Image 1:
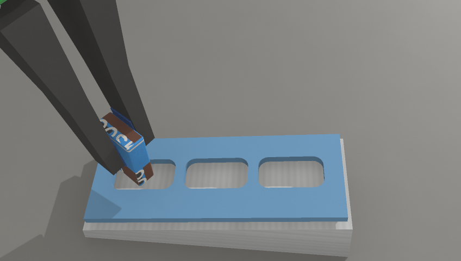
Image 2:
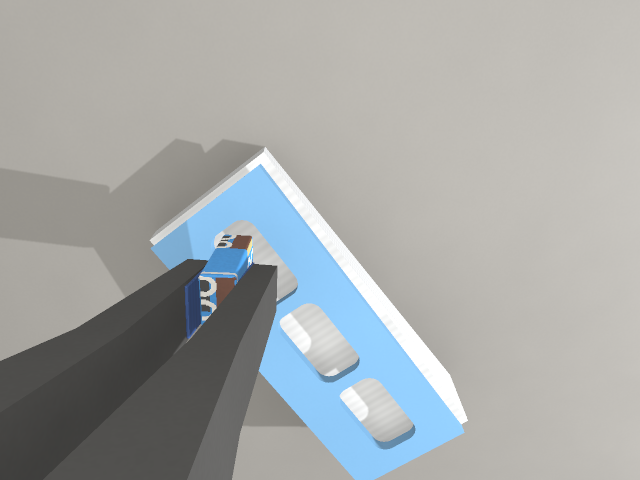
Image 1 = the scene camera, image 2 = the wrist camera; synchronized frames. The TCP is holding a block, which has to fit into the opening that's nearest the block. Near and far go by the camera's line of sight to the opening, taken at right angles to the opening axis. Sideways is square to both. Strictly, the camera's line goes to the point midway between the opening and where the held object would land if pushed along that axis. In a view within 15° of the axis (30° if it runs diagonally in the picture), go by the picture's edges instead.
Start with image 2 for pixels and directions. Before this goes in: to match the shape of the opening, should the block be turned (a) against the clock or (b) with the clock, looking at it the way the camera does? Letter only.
a
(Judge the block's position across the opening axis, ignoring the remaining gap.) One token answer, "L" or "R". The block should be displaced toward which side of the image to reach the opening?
R
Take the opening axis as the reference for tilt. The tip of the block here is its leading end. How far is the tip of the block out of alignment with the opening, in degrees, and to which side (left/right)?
4.0 degrees, left
